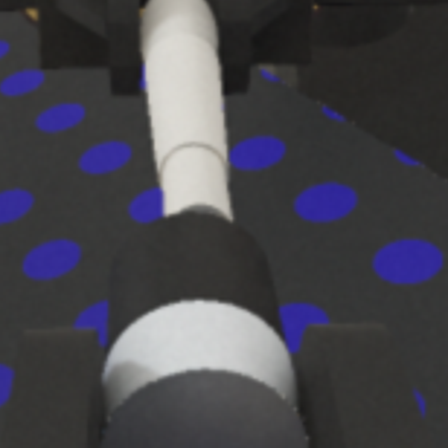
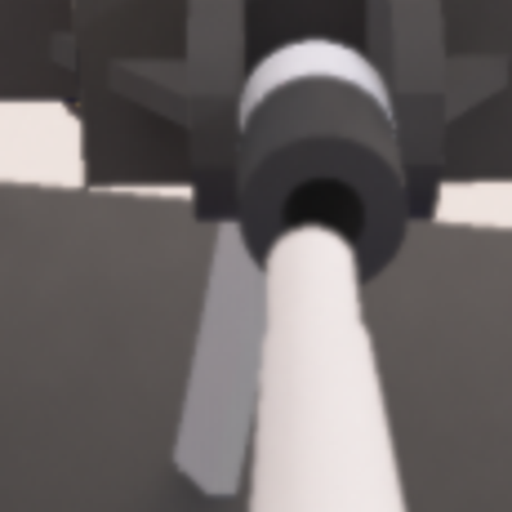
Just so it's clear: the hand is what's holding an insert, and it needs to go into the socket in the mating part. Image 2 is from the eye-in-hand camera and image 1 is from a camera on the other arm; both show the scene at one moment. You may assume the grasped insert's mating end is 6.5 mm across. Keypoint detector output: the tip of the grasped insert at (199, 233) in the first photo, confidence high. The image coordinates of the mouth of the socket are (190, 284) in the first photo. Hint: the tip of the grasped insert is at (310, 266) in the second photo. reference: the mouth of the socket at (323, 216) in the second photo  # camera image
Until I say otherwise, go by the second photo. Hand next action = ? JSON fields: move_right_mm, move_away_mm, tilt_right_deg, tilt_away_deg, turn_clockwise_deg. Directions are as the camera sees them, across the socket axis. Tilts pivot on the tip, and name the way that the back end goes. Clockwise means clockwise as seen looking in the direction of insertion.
{"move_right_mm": 1.3, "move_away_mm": 0.2, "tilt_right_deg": 0, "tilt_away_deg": 0, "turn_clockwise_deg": 0}
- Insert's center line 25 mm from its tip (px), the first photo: (189, 138)
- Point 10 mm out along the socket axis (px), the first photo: (185, 233)
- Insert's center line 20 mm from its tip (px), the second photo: (318, 391)
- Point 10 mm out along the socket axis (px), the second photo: (327, 268)
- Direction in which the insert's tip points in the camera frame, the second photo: [-0.03, -0.52, 0.85]
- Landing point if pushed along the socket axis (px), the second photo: (307, 216)
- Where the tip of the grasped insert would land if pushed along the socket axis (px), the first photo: (205, 283)
